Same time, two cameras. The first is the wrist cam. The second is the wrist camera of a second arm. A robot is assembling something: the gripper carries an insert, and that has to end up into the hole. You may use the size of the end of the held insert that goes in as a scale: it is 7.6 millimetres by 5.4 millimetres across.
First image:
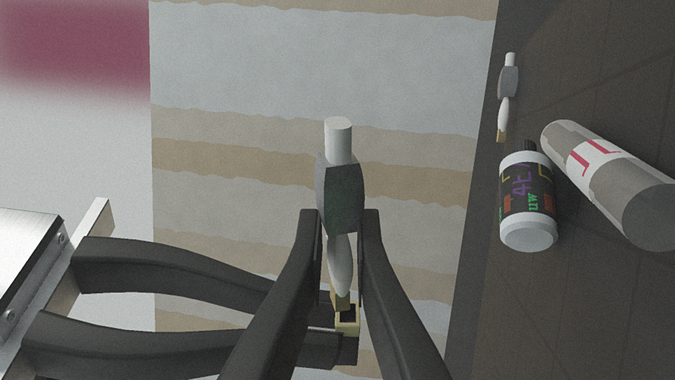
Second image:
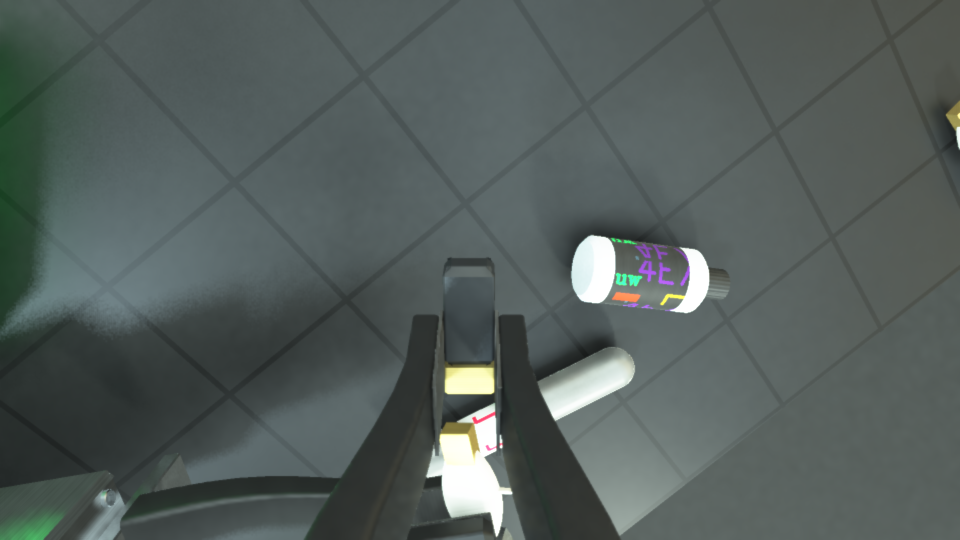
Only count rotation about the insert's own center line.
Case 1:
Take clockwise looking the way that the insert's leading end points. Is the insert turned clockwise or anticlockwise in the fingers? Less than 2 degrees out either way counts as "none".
anticlockwise
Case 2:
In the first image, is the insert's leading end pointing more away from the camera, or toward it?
away
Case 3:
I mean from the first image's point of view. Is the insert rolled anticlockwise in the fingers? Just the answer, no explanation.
yes
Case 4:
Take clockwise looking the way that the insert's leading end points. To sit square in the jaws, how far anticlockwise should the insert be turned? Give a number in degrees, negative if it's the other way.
-16
